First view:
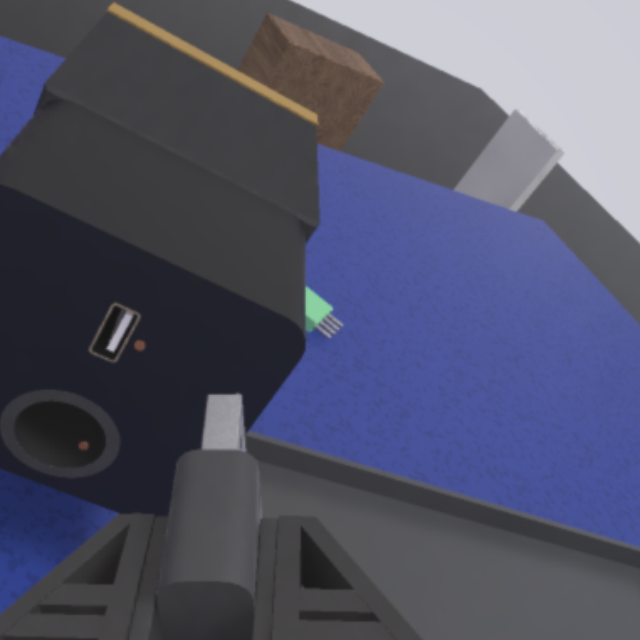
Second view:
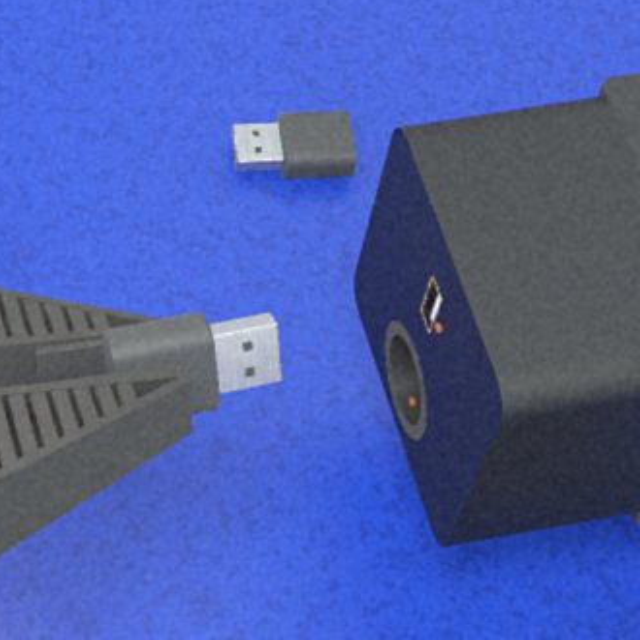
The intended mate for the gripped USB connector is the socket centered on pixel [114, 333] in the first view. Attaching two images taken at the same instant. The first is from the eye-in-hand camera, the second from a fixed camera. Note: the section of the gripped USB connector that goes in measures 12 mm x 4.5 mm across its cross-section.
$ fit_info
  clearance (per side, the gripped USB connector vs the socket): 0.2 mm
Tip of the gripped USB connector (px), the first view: (227, 425)
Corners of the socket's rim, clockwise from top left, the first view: (114, 304), (139, 315), (114, 361), (90, 350)
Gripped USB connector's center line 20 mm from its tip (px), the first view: (216, 549)
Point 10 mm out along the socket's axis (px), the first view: (102, 366)
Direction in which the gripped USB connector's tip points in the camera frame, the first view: [0.02, -0.60, 0.80]
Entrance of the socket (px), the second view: (430, 304)
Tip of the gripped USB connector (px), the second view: (276, 346)
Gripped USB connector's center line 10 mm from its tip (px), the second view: (222, 357)
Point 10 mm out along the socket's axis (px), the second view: (381, 312)
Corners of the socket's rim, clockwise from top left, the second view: (432, 277), (440, 298), (429, 331), (421, 310)
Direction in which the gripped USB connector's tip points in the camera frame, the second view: [0.98, -0.19, 0.10]
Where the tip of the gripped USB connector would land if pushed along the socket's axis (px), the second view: (480, 312)
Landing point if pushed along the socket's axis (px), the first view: (245, 278)
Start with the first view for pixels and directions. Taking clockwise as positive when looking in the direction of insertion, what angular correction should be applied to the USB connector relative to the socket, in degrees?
30.5°
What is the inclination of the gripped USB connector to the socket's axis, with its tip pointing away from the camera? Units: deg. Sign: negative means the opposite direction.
-1.6
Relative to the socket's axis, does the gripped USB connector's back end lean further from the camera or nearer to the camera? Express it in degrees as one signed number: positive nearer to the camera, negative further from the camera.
-1.6
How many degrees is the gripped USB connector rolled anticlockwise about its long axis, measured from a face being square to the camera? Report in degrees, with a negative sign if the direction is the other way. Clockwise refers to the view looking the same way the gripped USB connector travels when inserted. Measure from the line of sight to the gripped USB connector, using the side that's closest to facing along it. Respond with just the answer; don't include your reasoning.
7.5
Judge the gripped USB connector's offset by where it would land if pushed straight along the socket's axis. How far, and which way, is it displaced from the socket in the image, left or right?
20.7 mm right
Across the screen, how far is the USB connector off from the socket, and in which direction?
20.7 mm to the right
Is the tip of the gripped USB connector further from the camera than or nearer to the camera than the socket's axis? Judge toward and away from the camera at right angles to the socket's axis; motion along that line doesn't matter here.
Nearer
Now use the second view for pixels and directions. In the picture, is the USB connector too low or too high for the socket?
It's too low in the picture.
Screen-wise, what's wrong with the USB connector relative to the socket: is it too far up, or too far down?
It's too far down on the screen.
